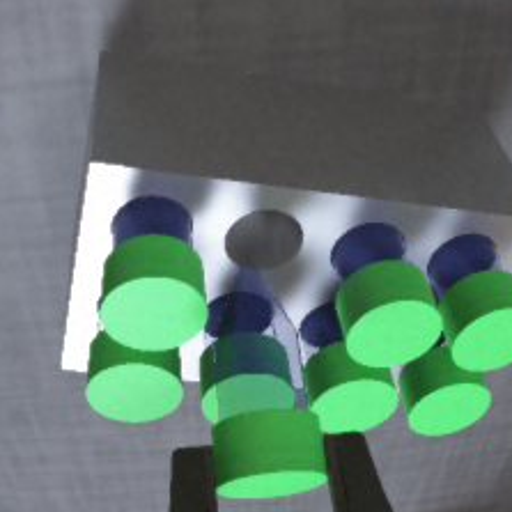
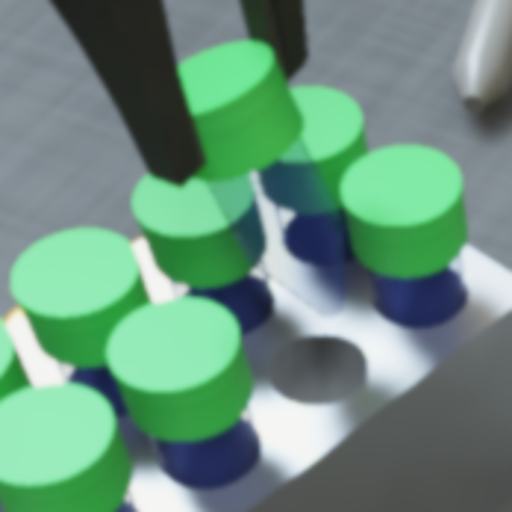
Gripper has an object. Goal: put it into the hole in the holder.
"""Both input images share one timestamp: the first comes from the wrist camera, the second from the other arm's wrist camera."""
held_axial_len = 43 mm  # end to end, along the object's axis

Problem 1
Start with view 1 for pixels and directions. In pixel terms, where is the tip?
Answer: (246, 270)
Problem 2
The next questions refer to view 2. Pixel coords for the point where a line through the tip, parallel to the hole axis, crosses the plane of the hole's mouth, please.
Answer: (343, 355)
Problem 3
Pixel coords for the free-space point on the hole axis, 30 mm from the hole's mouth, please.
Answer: (284, 231)
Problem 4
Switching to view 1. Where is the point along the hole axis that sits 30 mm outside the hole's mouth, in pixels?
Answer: (284, 351)
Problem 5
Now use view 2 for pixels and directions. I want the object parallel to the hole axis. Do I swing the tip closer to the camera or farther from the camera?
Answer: farther
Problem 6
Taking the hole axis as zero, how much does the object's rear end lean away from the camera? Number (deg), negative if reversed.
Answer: 12.0
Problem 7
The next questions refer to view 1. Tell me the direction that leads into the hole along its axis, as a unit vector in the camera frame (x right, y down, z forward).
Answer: [-0.05, -0.60, 0.80]
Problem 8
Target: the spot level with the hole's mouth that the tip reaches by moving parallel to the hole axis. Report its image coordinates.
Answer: (241, 236)
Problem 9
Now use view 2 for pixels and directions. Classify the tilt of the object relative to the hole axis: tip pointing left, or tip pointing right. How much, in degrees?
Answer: right, 12.8°
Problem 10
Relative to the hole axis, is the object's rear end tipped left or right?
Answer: left
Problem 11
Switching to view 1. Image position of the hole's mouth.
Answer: (263, 240)
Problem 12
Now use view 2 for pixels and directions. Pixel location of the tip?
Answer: (333, 310)
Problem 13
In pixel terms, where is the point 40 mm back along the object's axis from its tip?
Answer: (219, 95)
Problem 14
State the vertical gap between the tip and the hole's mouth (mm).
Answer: 10 mm
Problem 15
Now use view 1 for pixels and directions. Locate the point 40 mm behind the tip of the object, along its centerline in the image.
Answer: (270, 470)
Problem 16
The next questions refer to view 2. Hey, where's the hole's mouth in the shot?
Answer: (319, 369)
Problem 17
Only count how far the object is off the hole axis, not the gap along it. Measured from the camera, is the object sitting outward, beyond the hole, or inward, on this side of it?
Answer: Outward
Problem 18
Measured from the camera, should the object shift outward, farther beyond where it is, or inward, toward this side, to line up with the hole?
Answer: Inward
